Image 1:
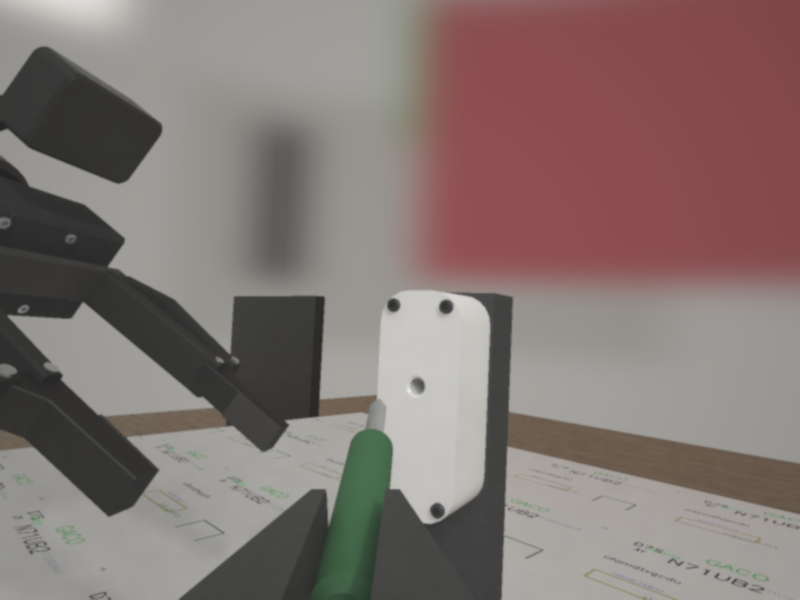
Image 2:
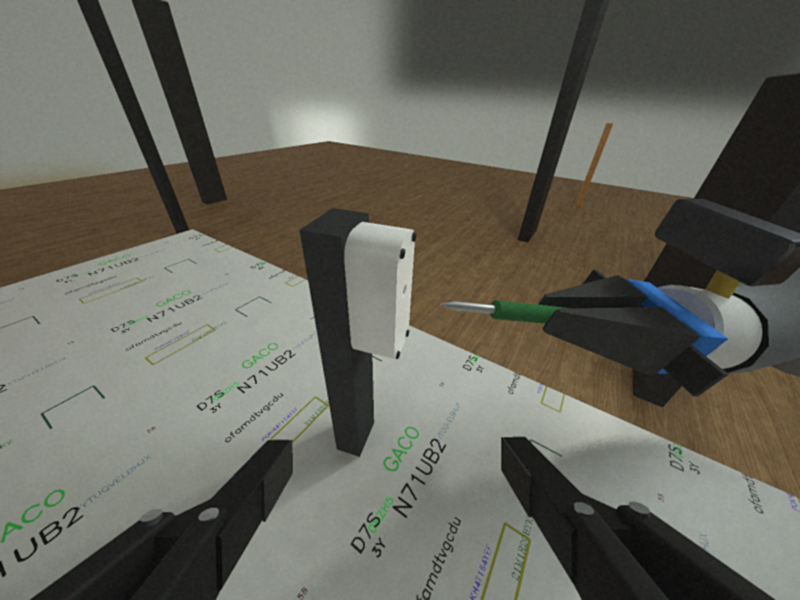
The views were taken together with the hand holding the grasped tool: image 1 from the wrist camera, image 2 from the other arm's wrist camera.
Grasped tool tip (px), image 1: (379, 399)
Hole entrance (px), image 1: (415, 386)
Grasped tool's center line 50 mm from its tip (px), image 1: (366, 479)
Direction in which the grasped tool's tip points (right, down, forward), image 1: [0.03, -0.18, 0.98]
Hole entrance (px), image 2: (404, 291)
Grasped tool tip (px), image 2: (441, 304)
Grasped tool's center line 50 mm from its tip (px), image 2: (516, 311)
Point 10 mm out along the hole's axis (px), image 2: (421, 294)
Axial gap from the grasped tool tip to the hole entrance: 21.3 mm
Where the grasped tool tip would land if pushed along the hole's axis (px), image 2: (403, 296)
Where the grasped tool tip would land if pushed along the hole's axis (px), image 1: (411, 393)

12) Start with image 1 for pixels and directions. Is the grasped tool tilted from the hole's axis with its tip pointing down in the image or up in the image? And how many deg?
Up, 20°

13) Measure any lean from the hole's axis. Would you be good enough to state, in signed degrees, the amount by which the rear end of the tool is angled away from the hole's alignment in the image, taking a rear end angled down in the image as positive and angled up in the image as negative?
+20°

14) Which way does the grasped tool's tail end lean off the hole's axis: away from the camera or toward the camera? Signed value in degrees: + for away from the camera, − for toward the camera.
-25

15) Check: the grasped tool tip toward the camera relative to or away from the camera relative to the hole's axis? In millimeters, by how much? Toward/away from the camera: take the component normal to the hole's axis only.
Away, 2.1 mm

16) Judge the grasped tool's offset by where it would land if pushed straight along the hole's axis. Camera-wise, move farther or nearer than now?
Nearer

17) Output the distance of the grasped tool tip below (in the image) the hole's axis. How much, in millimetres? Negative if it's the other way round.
2.1

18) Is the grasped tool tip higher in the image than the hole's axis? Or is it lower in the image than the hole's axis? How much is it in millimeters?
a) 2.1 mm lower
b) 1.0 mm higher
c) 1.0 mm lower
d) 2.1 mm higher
a

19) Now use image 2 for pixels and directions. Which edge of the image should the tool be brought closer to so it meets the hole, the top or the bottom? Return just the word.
top

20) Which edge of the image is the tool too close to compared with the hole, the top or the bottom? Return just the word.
bottom

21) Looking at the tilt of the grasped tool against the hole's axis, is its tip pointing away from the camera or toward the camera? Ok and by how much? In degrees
Toward, 31°

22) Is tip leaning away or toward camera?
toward
